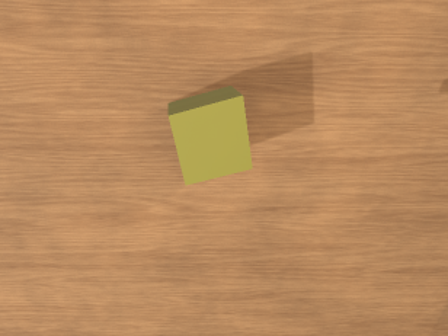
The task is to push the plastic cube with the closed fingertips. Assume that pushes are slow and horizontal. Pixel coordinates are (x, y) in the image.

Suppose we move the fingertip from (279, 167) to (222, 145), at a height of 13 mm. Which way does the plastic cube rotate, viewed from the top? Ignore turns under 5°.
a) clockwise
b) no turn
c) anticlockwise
a
